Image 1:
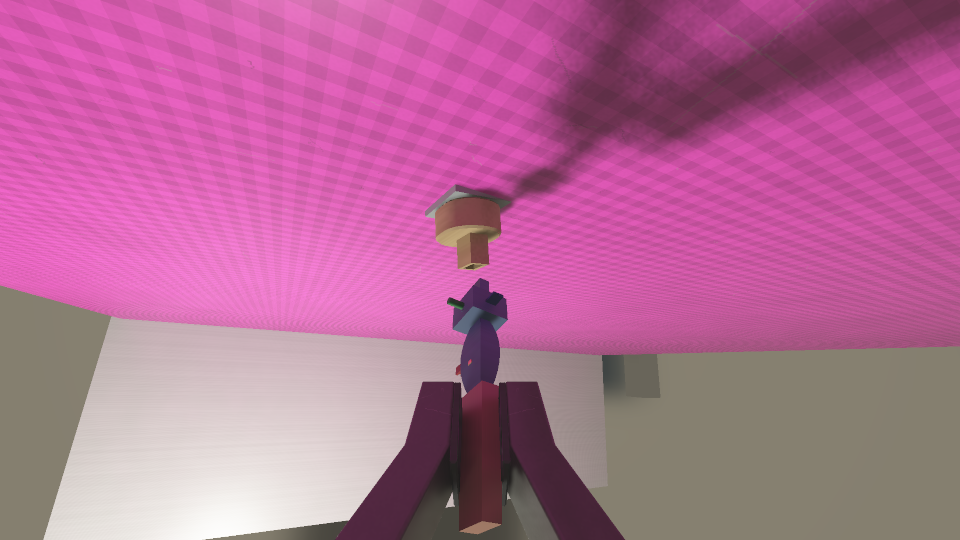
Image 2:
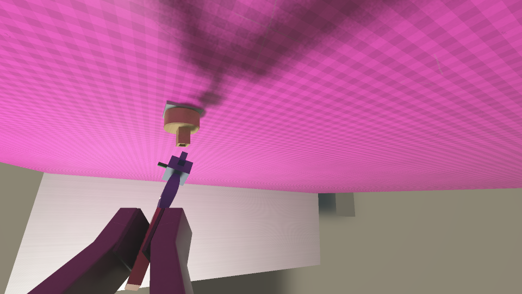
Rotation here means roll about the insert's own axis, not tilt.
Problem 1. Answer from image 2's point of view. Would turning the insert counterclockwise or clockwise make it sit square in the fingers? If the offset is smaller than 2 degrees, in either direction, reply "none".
counterclockwise
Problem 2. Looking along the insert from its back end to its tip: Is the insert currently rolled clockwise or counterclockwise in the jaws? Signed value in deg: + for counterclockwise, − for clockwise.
-31
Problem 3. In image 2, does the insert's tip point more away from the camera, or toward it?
away
